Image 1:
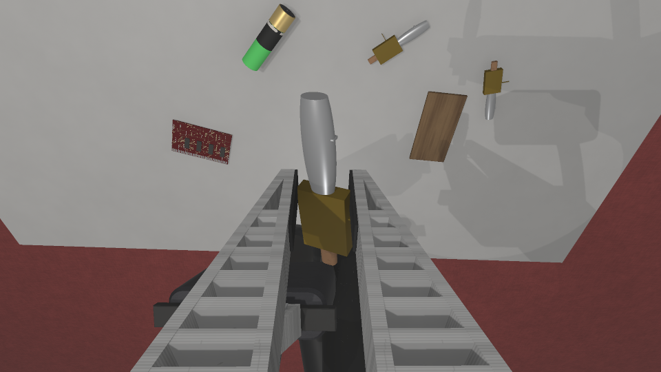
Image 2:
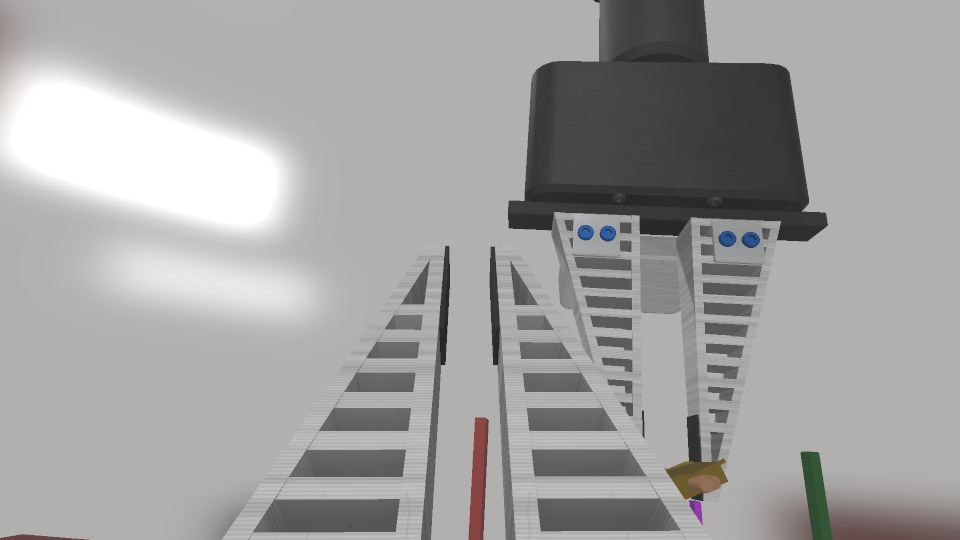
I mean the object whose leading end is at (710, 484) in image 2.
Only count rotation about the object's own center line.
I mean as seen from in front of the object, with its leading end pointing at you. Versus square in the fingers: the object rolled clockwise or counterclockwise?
counterclockwise

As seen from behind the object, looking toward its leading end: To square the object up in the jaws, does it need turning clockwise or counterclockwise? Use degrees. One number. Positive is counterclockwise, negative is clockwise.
25
